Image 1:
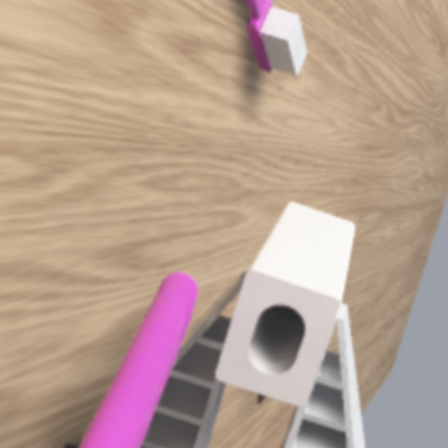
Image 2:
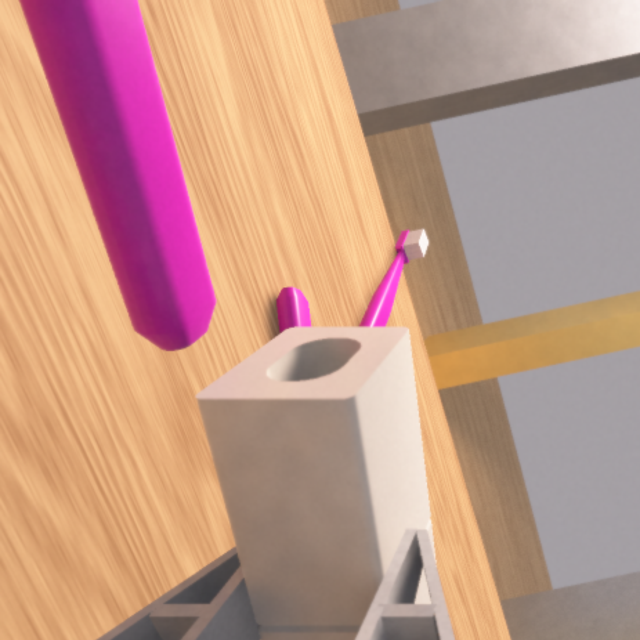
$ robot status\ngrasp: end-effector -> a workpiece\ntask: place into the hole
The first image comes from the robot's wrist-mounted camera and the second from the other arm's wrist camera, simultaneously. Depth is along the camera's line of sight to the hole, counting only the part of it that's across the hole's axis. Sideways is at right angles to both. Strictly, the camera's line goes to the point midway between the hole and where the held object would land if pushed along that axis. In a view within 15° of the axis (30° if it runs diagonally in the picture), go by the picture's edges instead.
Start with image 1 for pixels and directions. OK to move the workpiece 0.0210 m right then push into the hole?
Not yet. Tilt the workpiece's rear end 6° left and 7° toward the camera, pivoting on its leading end. Then make that move, and guide it straight in.
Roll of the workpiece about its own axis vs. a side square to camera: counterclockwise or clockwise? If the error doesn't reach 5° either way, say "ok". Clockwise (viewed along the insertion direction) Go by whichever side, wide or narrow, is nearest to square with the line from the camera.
Counterclockwise
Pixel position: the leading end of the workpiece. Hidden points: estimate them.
x=180, y=292
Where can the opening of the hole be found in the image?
x=277, y=340
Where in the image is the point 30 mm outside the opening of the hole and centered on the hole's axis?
x=254, y=401
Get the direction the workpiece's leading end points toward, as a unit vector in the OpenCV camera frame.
[0.00, -0.49, 0.87]
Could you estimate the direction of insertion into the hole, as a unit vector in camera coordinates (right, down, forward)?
[0.02, -0.35, 0.94]
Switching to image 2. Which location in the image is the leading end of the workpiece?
x=184, y=337
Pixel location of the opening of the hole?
x=316, y=357
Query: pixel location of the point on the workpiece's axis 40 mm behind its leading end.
x=90, y=28
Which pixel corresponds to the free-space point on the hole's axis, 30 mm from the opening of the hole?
x=275, y=131
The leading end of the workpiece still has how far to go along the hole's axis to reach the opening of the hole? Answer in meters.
0.0015 m
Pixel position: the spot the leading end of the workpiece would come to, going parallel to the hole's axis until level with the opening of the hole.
x=186, y=347
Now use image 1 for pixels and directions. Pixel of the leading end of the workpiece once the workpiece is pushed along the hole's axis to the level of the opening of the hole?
x=182, y=289
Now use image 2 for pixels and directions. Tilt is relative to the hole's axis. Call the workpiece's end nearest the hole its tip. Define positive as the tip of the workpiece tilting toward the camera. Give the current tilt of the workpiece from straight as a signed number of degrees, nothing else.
-9
